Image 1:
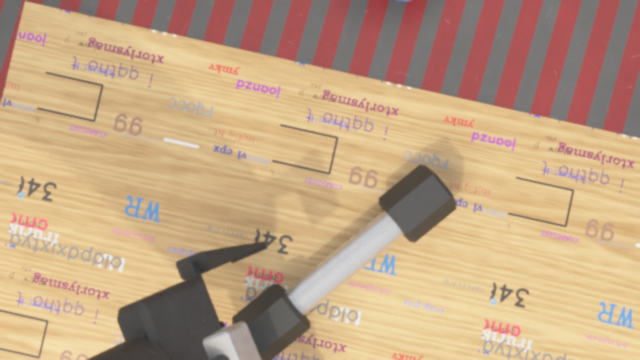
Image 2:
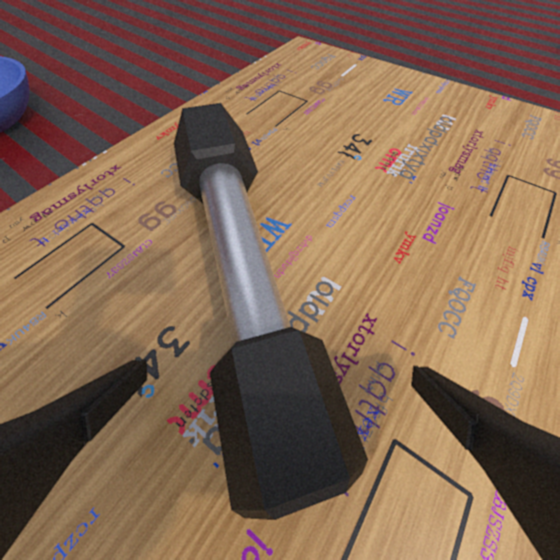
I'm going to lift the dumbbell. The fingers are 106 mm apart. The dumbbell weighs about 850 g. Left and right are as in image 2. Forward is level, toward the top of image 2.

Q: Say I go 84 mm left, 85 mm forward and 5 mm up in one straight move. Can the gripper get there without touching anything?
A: No.
